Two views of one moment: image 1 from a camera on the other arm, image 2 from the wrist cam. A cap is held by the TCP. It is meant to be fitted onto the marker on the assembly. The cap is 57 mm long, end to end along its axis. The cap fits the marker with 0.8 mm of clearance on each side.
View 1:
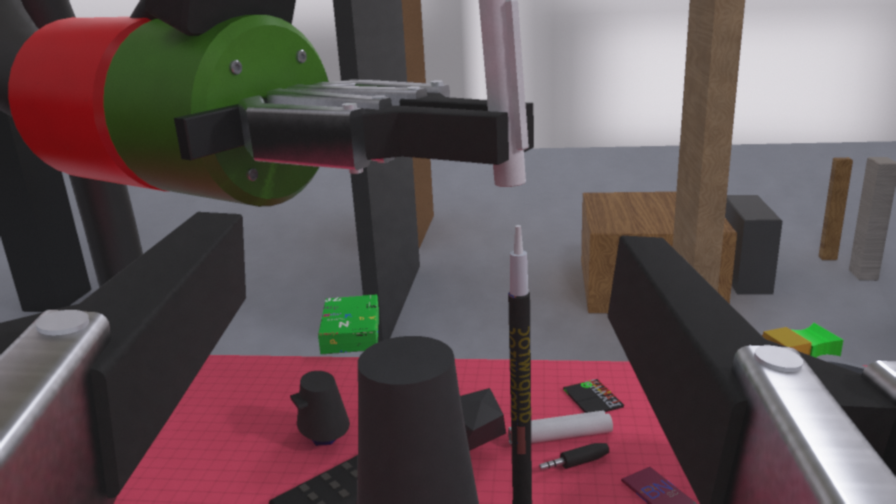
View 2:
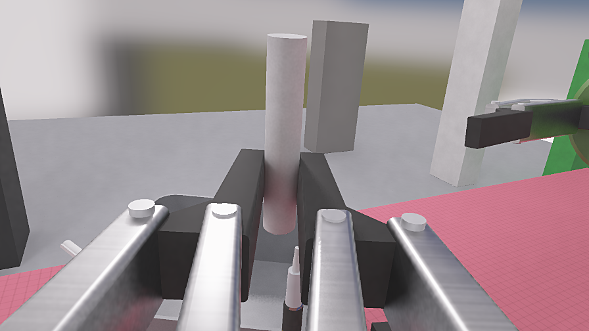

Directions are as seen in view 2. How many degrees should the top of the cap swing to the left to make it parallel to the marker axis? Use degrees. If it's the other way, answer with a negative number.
0
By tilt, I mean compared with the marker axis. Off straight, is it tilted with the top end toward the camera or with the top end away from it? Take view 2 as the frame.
Top toward
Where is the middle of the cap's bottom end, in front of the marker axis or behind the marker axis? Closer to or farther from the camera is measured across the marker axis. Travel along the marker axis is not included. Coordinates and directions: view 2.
In front
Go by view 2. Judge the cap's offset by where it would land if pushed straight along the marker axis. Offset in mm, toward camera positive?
6.4 mm
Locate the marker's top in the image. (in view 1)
(518,226)
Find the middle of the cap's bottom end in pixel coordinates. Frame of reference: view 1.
(510,183)
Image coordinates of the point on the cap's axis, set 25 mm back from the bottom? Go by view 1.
(504,106)
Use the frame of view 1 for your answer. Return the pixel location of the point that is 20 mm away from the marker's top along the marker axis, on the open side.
(517,165)
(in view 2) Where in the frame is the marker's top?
(297,247)
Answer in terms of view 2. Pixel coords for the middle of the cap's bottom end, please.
(279,225)
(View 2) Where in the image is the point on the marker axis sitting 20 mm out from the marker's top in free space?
(301,194)
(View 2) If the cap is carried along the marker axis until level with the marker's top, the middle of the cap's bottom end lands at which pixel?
(277,257)
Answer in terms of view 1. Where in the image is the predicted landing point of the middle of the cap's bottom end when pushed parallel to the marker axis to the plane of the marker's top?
(510,217)
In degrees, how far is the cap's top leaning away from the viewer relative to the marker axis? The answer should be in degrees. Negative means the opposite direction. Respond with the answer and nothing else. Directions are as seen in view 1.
2
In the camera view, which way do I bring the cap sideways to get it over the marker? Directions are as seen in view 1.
To the right
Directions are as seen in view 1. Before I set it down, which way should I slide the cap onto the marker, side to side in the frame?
Right
